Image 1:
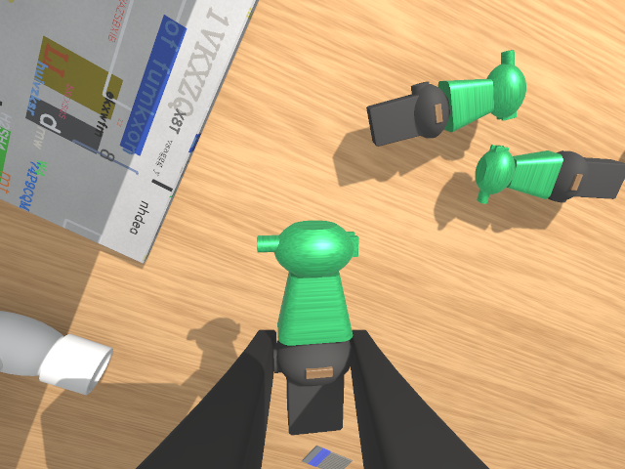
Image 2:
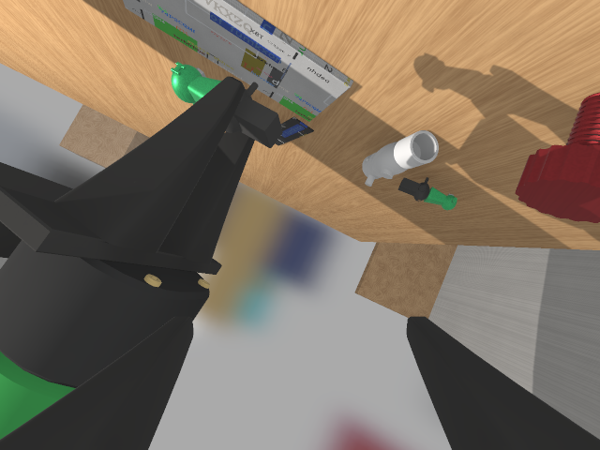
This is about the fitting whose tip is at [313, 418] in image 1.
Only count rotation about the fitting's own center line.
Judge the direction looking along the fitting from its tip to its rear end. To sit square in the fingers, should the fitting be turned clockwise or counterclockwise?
counterclockwise
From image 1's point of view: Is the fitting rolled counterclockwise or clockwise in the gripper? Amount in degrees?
7° counterclockwise
